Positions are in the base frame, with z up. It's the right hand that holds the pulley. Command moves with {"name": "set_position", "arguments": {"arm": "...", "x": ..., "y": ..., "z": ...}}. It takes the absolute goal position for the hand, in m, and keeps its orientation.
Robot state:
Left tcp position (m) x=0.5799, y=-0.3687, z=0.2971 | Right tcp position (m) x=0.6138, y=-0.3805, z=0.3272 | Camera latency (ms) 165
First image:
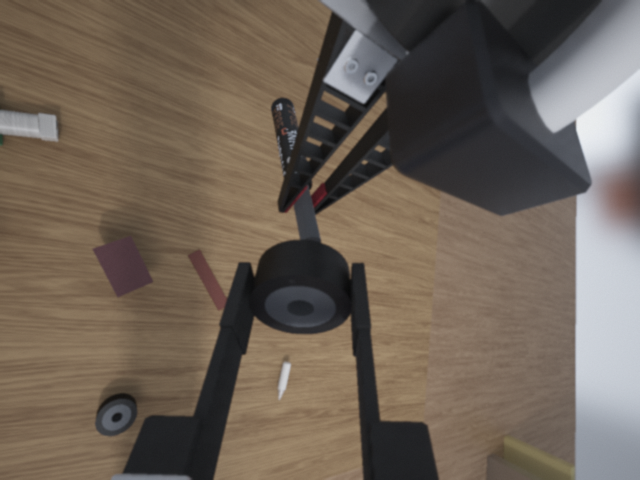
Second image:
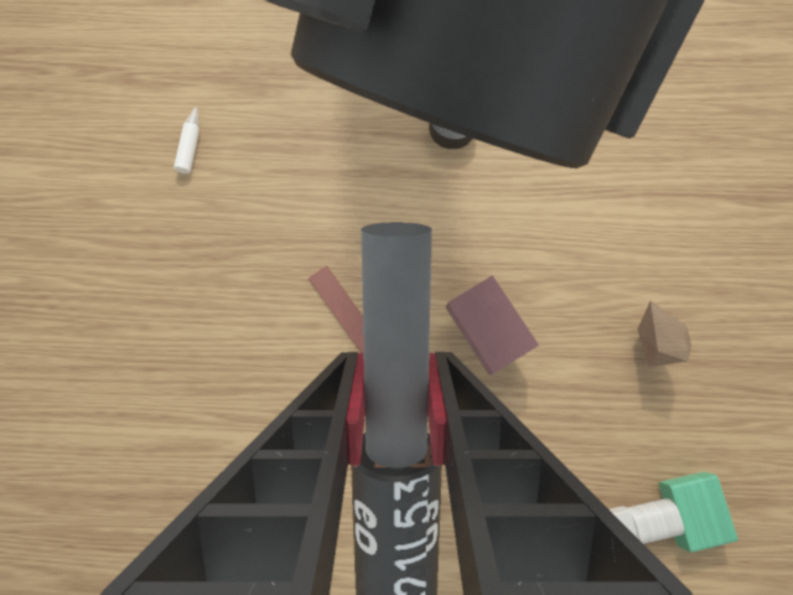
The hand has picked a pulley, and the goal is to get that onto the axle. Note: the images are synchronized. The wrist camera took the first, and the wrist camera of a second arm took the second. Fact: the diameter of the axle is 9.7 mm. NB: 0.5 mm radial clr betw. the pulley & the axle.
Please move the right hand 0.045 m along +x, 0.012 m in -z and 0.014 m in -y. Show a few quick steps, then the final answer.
Now at x=0.6138, y=-0.3805, z=0.3272
Move by x=0.0450, y=-0.0140, z=-0.0120
x: 0.6138 + 0.0450 = 0.6588
y: -0.3805 - 0.0140 = -0.3945
z: 0.3272 - 0.0120 = 0.3152
=> {"name": "set_position", "arguments": {"arm": "right", "x": 0.6588, "y": -0.3945, "z": 0.3152}}

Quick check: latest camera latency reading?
165 ms
